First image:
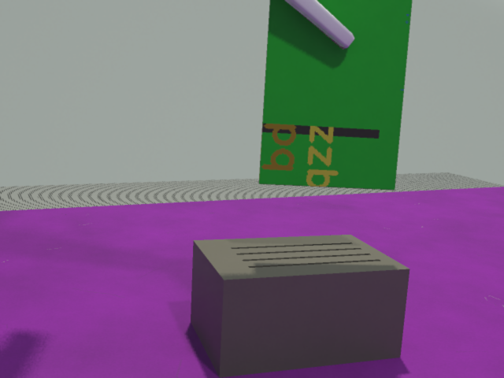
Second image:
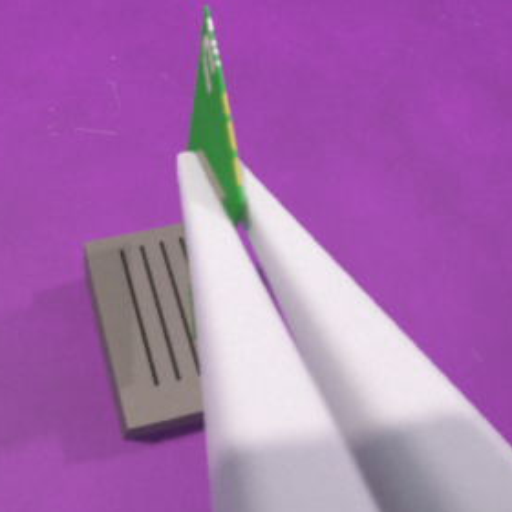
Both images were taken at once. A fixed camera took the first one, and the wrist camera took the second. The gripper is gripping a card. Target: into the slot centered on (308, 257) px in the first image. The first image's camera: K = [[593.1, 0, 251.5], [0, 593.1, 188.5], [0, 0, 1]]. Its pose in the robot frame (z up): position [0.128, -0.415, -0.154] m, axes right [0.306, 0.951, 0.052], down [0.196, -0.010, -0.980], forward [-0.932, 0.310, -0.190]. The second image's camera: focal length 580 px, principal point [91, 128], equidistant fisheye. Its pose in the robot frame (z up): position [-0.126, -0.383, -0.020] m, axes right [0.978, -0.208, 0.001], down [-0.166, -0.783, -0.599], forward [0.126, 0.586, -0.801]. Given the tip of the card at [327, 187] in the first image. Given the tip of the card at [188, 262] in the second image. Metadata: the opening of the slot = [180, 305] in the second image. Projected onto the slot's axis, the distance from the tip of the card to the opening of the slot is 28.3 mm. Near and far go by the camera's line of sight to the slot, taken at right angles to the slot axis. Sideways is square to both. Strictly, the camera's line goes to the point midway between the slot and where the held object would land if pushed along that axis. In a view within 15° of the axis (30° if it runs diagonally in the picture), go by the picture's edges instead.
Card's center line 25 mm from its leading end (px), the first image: [332, 122]
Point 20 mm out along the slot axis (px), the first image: [312, 208]
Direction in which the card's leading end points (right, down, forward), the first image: [-0.06, 0.99, 0.14]
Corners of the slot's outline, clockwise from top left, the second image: [159, 243], [163, 242], [202, 372], [197, 374]
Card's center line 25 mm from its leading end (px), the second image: [196, 227]
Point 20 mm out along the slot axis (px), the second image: [188, 286]
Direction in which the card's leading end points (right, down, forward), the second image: [0.05, 0.61, 0.79]
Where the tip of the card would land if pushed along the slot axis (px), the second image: [177, 292]
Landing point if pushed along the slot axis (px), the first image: [322, 256]
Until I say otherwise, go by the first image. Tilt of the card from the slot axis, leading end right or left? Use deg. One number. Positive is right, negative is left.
0
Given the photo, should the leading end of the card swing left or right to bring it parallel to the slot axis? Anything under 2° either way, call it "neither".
neither
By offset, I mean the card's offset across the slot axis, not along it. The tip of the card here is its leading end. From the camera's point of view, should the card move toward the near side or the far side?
Toward the near side.
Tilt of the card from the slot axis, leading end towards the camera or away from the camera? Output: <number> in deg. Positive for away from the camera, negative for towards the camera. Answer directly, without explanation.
-3
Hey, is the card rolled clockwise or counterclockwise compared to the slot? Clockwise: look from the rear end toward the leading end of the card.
Clockwise
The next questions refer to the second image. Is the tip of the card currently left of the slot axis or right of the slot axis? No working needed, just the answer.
Left
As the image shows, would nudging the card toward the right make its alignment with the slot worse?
No
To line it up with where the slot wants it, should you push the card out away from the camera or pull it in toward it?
Pull in
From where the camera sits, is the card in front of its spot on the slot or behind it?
behind
